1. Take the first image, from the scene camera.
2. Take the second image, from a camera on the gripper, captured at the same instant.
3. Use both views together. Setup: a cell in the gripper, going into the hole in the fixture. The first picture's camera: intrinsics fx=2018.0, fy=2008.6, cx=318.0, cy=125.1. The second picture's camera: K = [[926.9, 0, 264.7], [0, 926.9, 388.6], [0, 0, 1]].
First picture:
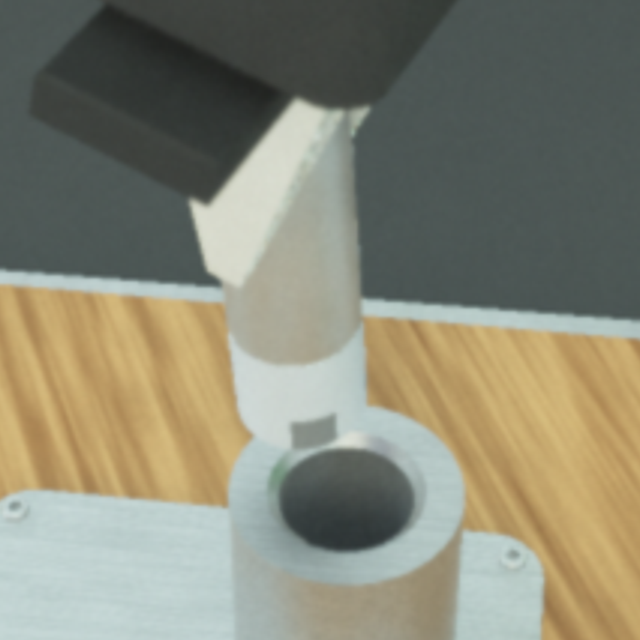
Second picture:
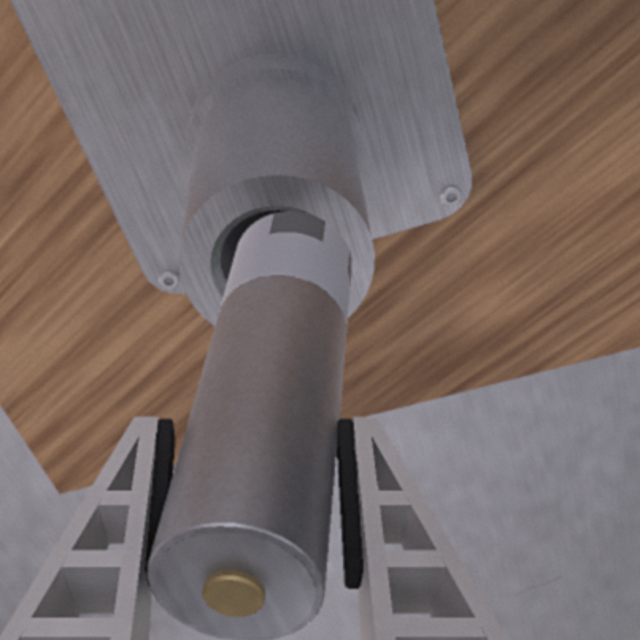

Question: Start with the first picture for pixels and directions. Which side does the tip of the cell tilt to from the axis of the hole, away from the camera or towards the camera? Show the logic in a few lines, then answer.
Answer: If it were straight, the cell would be seen about 44° from end-on
It's seen about 38° from end-on
Its rear end leans 44 - 38 = 6° towards the camera, so its tip points away from the camera
Answer: away
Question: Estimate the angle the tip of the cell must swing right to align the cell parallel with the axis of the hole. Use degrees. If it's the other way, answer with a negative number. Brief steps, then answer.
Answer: Tip at (302, 398)
30 mm back along its center line: (288, 258)
If it were straight, that would be at (300, 241)
The difference has a component of 11.5 px left
At about 7.62 px/mm, that's 11.5 / 7.62 = 1.5 mm
Its rear end leans asin(1.5 / 30) = 3° that way, so its tip points right
Answer: -3
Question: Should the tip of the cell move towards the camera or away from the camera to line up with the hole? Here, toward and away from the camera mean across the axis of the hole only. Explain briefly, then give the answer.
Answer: The first picture: tip at (302, 398), hole at (346, 490)
The second picture: tip at (293, 263), hole at (276, 265)
Let g be the gap along the axis, d the offset away from the first picture's camera, and s the offset to the right in the first picture
s ≈ -6.2 mm
In the first picture it looks 12.7 mm out along the axis: 0.66 g + 0.75 d + 0.01 s = 12.7
In the second picture it looks -0.3 mm out along the axis: 0.51 g - 0.36 d + 0.78 s = -0.3
Solving: g = 12.9 mm, d = 5.7 mm
Answer: towards
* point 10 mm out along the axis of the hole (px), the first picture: (346, 443)
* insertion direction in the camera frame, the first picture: [0.00, 0.78, 0.62]
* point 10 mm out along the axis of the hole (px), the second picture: (277, 297)
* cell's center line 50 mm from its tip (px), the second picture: (253, 485)
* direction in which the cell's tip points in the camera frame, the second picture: [0.12, -0.62, 0.78]
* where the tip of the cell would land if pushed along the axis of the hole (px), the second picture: (291, 223)
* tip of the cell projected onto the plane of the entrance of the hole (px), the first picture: (303, 460)
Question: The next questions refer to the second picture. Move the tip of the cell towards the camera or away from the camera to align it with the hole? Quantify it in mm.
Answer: away, 8.0 mm
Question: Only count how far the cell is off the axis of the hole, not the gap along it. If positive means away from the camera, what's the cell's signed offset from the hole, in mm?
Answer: -8.0 mm
